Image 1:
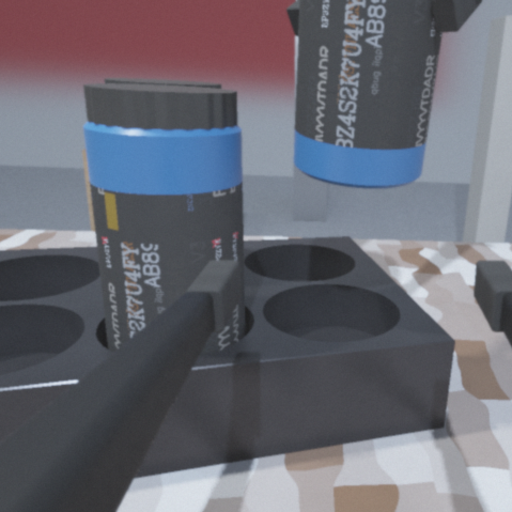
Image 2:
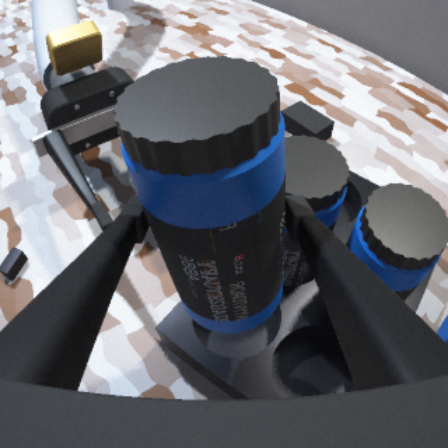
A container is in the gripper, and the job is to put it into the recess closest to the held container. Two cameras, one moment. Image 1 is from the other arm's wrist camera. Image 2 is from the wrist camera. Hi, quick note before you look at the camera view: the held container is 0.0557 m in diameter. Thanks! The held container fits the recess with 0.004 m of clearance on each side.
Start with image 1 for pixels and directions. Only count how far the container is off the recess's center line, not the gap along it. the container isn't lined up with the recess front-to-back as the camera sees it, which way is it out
back, away from the camera
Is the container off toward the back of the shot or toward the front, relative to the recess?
Toward the back
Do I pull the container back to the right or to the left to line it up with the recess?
left
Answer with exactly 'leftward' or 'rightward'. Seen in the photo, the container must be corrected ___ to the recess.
leftward
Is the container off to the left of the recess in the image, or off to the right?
It's off to the right.
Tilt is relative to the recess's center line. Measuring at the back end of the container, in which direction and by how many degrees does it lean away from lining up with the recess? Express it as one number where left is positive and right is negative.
-2°
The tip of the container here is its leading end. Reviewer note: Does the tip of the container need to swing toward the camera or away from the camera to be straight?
The tip needs to swing 6° toward the camera.
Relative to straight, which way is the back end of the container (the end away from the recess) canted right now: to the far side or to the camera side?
Camera side
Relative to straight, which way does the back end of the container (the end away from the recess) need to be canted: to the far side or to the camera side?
Far side
